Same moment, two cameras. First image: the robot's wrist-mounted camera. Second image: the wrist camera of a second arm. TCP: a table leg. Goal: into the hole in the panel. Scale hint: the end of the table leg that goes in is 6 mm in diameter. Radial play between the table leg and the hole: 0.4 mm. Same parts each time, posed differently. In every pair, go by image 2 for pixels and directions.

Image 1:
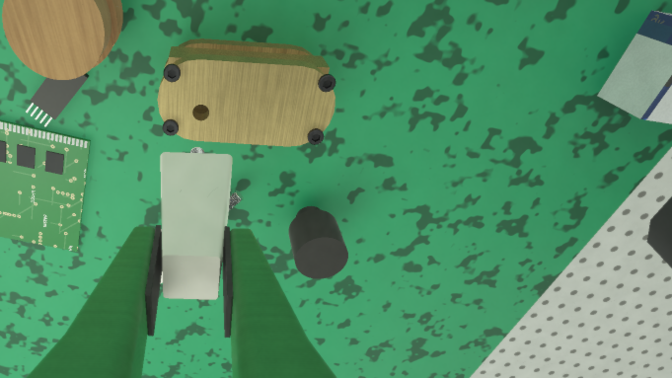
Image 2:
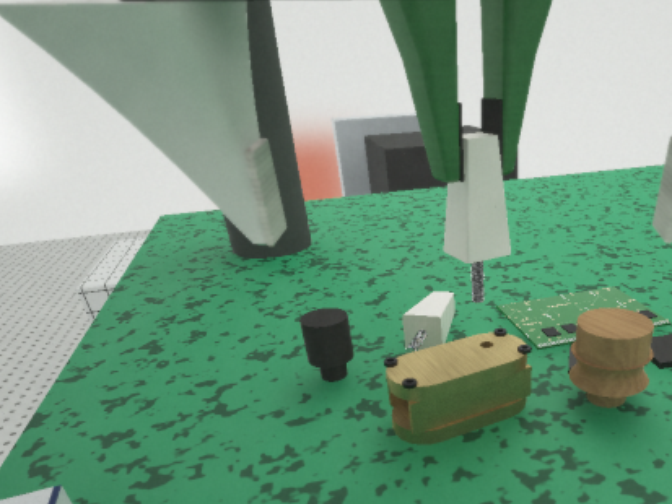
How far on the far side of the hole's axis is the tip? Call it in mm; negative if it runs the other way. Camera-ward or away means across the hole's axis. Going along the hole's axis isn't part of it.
+7.7
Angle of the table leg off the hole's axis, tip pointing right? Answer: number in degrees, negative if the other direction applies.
0
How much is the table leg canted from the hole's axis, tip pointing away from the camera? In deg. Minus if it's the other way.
0

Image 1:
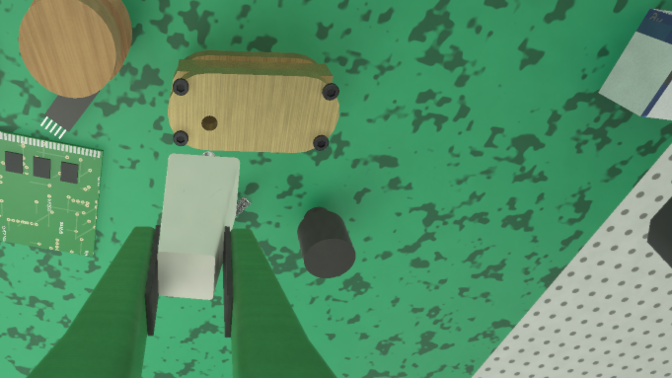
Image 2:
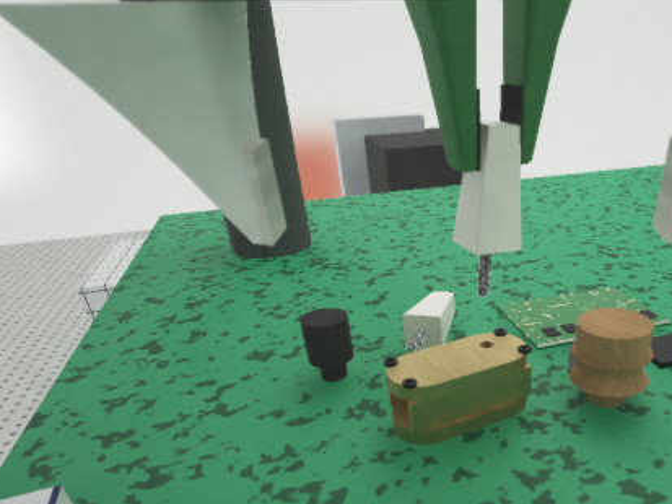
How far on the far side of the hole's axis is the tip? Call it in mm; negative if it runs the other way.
+3.0
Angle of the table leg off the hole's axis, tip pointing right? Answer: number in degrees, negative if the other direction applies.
-5
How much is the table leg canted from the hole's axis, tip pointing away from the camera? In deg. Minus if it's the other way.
0

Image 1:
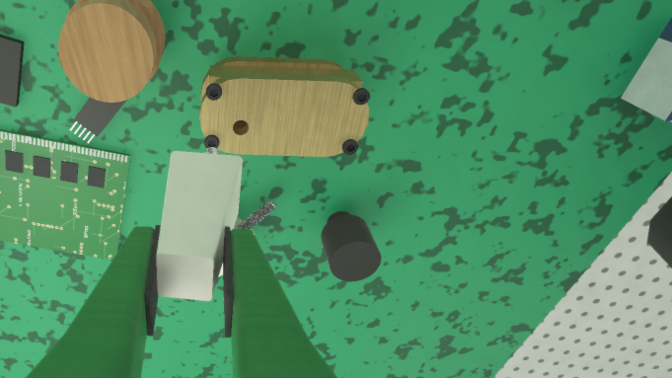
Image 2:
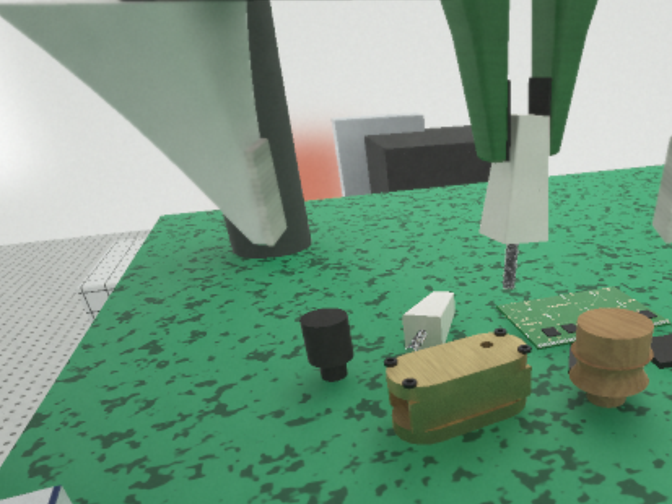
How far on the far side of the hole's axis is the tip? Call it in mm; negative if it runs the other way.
+5.9
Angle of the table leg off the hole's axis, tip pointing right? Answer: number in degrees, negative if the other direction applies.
-5
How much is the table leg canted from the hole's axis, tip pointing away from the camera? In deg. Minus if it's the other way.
-3
